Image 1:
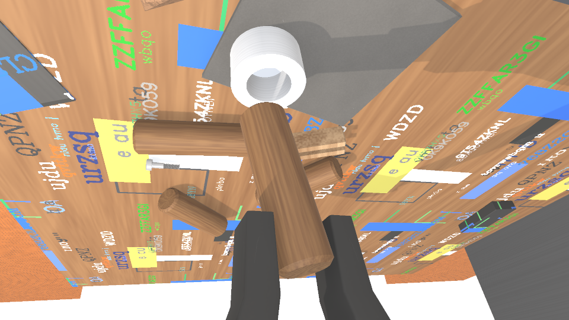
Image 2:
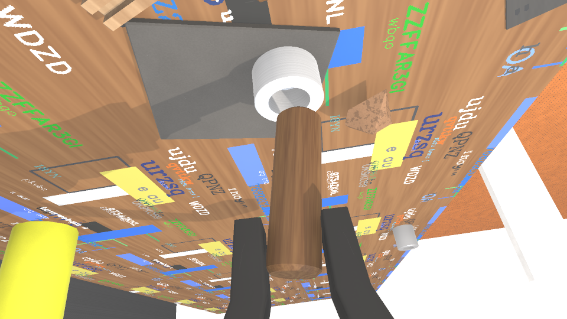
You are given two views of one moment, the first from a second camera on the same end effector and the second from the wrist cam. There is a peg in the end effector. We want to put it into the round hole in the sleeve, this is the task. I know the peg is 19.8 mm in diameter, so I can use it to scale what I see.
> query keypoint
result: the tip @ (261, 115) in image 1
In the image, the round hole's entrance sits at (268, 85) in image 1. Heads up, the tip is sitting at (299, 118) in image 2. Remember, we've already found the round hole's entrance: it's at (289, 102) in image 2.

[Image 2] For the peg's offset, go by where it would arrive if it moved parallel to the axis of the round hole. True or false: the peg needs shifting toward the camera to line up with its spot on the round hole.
False

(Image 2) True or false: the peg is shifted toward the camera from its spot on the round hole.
True

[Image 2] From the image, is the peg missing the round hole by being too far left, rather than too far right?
No

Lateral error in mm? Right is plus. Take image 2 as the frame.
3.2 mm

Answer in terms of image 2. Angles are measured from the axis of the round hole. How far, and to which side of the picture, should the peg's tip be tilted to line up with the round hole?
9° to the left
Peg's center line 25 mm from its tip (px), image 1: (275, 163)
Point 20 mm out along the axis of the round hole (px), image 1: (273, 119)
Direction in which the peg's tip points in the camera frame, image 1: [-0.26, -0.83, 0.49]
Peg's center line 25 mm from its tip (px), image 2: (297, 167)
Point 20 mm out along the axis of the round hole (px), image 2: (294, 136)
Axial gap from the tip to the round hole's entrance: 13.7 mm
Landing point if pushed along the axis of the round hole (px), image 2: (295, 94)
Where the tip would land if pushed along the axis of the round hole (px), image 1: (259, 92)
